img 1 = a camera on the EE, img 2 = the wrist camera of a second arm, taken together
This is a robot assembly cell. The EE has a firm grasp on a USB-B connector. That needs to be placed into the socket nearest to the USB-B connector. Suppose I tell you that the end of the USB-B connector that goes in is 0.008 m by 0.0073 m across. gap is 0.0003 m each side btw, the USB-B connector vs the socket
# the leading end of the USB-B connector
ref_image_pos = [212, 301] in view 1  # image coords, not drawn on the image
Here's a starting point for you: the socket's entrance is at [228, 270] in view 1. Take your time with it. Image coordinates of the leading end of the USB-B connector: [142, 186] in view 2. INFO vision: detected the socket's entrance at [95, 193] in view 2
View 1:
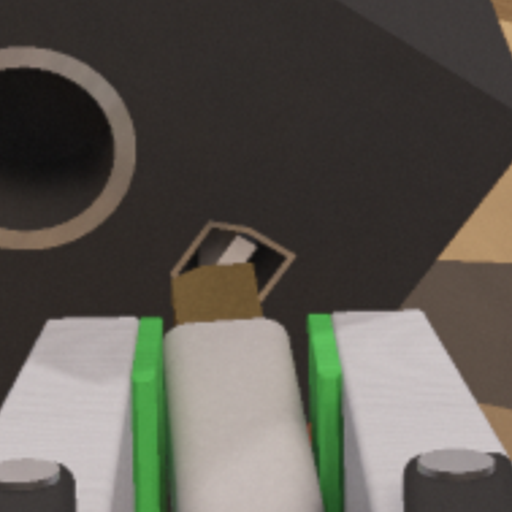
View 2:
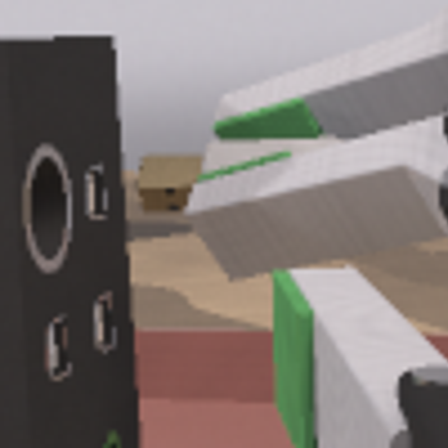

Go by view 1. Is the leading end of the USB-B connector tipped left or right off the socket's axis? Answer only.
Left
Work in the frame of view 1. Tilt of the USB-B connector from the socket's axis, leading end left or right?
Left
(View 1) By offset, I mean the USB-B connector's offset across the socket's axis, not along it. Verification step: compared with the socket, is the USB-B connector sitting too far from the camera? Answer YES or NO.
NO
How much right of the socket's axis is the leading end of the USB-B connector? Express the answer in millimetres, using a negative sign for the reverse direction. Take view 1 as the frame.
-1.7
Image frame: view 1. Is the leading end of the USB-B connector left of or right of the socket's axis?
Left
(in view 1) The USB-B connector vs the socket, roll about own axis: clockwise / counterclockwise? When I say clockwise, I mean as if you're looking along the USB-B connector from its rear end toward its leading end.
Counterclockwise
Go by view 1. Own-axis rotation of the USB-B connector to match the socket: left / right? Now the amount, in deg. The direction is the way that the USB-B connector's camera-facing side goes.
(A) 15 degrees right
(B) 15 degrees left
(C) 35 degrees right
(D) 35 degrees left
C
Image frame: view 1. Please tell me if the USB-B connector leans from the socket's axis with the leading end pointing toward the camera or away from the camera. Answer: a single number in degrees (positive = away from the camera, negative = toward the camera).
-3
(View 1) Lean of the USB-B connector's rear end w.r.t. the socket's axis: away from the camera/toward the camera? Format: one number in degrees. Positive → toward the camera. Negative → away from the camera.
-3
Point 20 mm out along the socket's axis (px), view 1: [236, 389]
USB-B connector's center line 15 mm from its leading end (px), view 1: [228, 402]
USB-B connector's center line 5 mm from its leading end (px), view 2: [170, 185]
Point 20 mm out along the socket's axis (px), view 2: [201, 190]
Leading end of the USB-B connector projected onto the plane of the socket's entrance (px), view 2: [89, 188]
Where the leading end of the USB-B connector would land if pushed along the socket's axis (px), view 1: [209, 244]
